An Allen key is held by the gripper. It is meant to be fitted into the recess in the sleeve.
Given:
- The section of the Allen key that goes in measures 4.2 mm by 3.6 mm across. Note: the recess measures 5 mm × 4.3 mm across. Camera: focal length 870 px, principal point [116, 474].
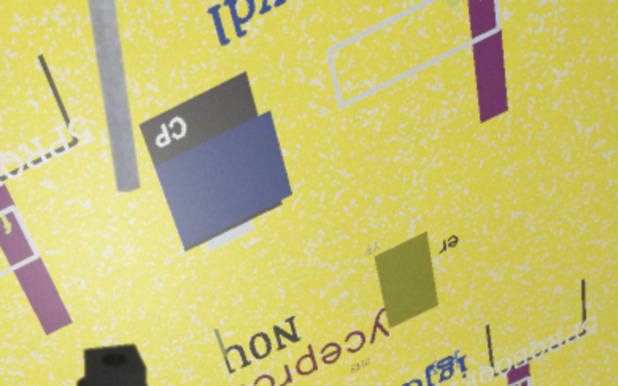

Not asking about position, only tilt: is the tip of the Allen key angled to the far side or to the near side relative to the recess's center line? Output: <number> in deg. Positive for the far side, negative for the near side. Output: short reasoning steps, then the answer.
If it were straight, the Allen key would be seen about 72° from end-on
It's seen about 71° from end-on
Its tail end leans 72 - 71 = 1° to the near side, so its tip points to the far side
So: 1

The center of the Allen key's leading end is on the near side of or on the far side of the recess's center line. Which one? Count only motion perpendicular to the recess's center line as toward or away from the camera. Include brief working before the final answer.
Tip at [128, 188], recess at [114, 359]
Gap along the axis ≈ 28.8 mm
Pushed straight in, it lands at [129, 354]
Its miss has a component of 4.5 px to the far side
Scale that way ≈ 2.78 px/mm
Offset = 4.5 / 2.78 = 1.6 mm
So: Far side

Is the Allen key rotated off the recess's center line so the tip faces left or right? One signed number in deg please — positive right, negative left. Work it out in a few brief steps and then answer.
Tip at [128, 188]
20 mm back along its center line: [108, 48]
If it were straight, that would be at [128, 45]
The difference has a component of 19.8 px left
At about 7.13 px/mm, that's 19.8 / 7.13 = 2.8 mm
Its tail end leans asin(2.8 / 20) = 8° that way, so its tip points right
So: 8

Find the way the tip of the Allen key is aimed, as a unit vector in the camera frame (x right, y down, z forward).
[0.15, 0.78, 0.60]
